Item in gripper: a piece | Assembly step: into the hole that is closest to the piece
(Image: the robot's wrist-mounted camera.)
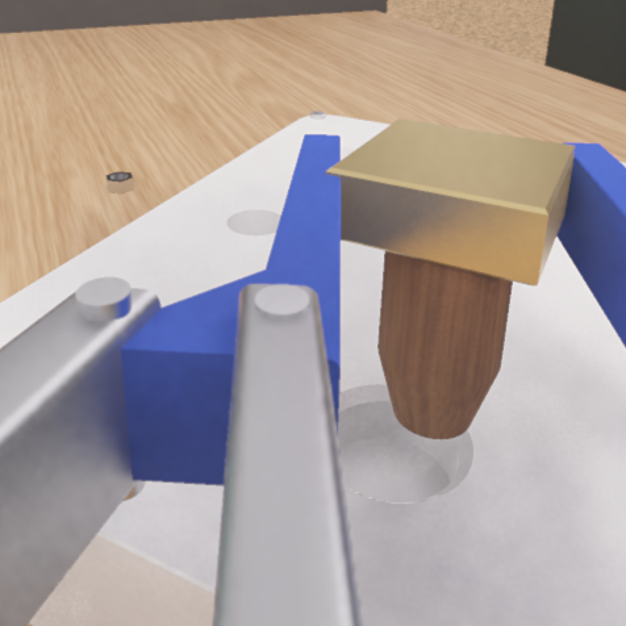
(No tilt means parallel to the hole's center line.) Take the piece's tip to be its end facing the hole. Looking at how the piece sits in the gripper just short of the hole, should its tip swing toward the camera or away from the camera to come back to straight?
Its tip should swing 1.9° away from the camera.

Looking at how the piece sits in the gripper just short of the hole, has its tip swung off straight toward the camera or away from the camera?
Its tip has swung 1.9° toward the camera.

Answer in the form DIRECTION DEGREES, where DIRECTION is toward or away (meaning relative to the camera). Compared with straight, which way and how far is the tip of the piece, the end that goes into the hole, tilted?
toward 1.9

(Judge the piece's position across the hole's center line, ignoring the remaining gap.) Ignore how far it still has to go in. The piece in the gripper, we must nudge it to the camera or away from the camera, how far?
To the camera, 2.5 mm.

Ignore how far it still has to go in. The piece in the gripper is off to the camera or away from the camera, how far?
Away from the camera, 2.5 mm.

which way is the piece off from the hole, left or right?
right

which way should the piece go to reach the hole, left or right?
left
